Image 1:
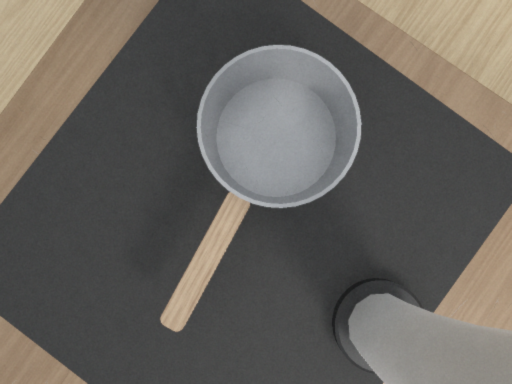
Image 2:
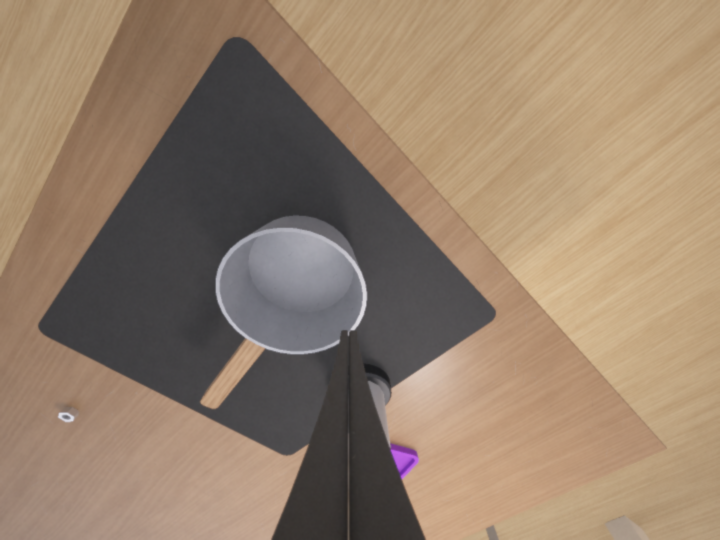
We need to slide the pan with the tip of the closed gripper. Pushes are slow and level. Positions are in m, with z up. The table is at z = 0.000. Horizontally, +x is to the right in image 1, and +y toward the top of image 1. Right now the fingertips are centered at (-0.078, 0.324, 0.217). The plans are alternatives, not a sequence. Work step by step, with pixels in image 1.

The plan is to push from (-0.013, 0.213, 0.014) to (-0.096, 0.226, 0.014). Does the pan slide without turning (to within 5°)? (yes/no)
Center of mass: (273, 140)
Path: (386, 158) to (302, 146)
Looking along the push, its line passes 0.001 m right of the center of mass.
That leaves almost no lever to turn it.
Answer: yes

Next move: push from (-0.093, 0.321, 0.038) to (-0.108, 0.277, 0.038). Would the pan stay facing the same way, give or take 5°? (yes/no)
Center of mass: (273, 140)
Path: (306, 42) to (291, 87)
Looking along the push, its line passes 0.001 m left of the center of mass.
That leaves almost no lever to turn it.
Answer: yes

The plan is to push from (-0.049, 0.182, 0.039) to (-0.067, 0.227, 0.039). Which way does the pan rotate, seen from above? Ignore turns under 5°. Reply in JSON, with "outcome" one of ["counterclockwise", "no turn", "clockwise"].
Center of mass: (273, 140)
Path: (355, 188) to (335, 140)
Looking along the push, its line passes 0.053 m right of the center of mass.
Pushing on the right turns it counterclockwise.
Answer: {"outcome": "counterclockwise"}

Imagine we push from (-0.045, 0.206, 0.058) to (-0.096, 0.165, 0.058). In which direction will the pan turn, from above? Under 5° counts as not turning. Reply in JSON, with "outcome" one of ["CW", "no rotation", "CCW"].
Center of mass: (273, 140)
Path: (364, 160) to (307, 206)
Looking along the push, its line passes 0.069 m left of the center of mass.
Pushing on the left turns it clockwise.
Answer: {"outcome": "CW"}
